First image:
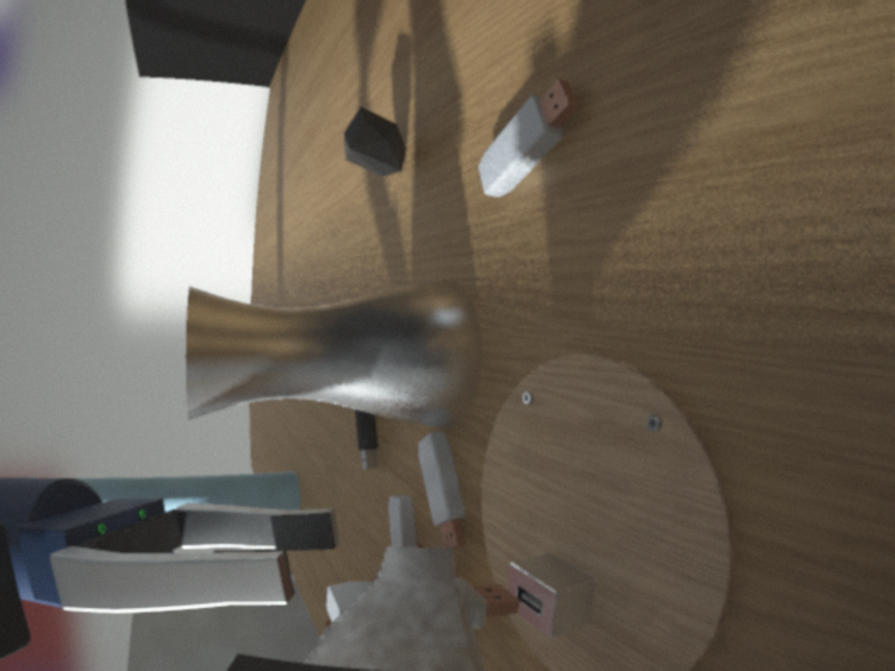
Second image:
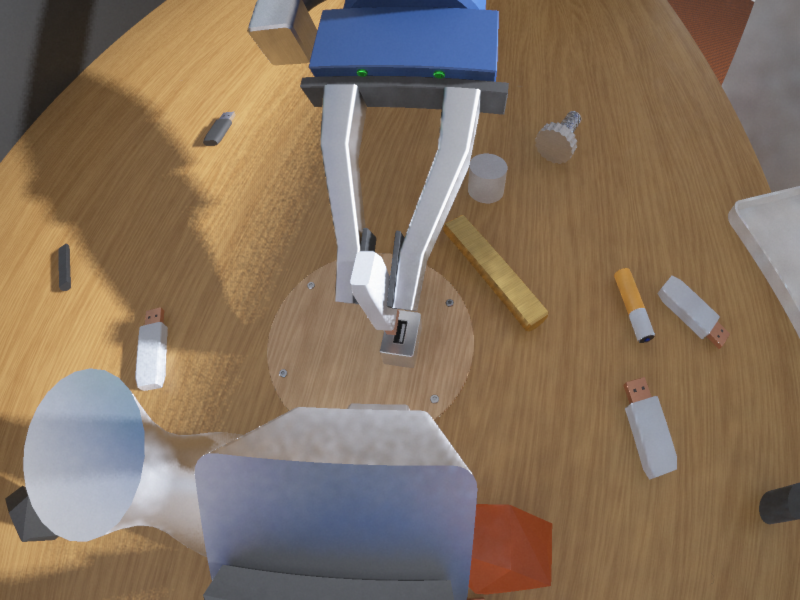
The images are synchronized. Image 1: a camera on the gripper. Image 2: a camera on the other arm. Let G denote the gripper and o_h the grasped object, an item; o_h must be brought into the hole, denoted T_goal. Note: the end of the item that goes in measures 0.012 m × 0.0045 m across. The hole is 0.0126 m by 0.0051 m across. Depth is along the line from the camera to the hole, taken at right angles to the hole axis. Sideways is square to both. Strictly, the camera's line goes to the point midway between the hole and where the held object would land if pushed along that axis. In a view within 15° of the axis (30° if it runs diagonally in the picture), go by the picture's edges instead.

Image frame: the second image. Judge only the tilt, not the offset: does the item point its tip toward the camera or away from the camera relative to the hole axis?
away
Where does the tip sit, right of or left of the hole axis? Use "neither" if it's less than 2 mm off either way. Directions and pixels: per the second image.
left
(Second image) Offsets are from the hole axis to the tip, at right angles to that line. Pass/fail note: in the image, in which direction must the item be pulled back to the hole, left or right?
Right
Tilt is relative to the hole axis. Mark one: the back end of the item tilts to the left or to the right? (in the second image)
left
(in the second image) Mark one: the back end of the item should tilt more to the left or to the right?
right
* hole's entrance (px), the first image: (529, 599)
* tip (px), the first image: (508, 598)
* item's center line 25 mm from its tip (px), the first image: (429, 605)
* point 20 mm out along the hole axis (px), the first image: (472, 616)
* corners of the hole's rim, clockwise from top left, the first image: (518, 584), (542, 601), (540, 615), (516, 598)
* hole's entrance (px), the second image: (400, 331)
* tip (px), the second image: (393, 323)
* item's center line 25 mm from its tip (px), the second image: (380, 299)
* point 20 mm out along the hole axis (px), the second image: (397, 312)
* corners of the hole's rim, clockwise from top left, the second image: (397, 319), (407, 321), (403, 344), (392, 342)
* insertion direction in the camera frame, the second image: [0.07, 0.50, 0.86]
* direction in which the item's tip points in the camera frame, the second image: [0.20, 0.44, 0.87]
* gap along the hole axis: 7.9 mm
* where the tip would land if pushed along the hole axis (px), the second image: (394, 330)
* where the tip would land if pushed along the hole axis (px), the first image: (530, 592)
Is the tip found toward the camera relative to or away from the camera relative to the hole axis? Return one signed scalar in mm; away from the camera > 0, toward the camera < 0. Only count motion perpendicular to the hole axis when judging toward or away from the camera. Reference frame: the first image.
-2.0
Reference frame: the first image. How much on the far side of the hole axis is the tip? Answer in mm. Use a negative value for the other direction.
-2.0
